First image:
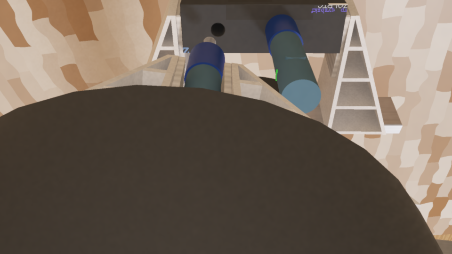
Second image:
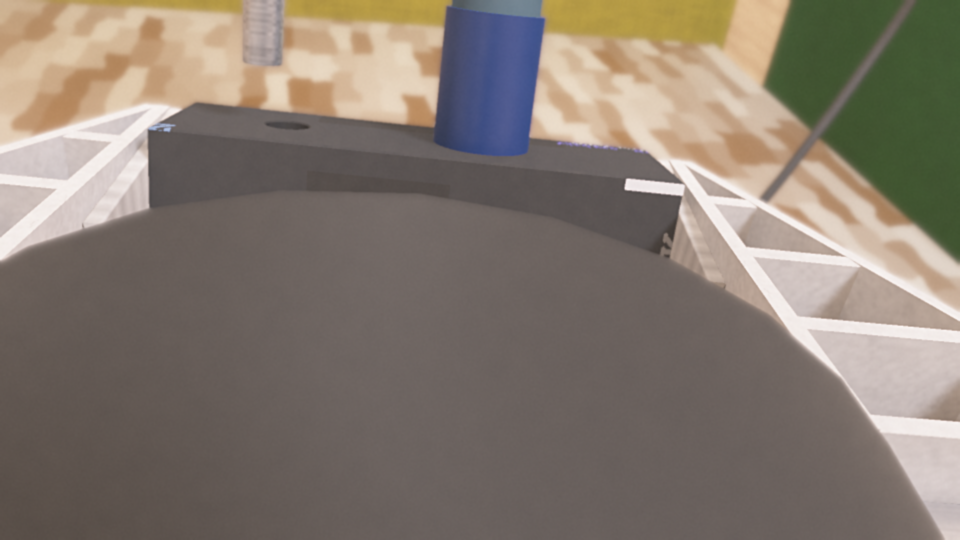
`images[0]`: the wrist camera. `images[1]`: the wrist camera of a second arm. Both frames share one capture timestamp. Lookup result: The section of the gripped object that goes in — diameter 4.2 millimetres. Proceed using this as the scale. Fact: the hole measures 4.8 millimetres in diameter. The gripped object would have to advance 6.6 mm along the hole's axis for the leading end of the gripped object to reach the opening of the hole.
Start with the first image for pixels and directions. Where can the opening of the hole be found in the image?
(217, 29)
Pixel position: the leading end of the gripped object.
(209, 42)
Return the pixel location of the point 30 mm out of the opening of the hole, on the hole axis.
(214, 67)
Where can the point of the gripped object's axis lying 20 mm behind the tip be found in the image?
(205, 68)
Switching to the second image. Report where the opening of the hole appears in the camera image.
(287, 124)
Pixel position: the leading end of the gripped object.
(262, 63)
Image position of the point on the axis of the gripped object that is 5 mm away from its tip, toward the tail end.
(263, 14)
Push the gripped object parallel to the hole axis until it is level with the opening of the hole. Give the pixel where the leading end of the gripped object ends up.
(260, 125)
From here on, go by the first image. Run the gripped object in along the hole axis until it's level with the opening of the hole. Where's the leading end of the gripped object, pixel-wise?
(210, 35)
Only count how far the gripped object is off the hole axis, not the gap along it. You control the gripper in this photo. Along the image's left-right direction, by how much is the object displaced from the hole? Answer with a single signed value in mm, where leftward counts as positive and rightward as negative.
+2.3 mm
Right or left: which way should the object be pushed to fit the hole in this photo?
It should be pushed to the right.
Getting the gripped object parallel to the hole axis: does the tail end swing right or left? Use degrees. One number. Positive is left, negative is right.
0
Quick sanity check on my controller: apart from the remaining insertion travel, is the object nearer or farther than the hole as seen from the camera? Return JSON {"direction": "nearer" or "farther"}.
{"direction": "farther"}
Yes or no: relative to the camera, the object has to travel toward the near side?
Yes
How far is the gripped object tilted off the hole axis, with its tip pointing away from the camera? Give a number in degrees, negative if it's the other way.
0
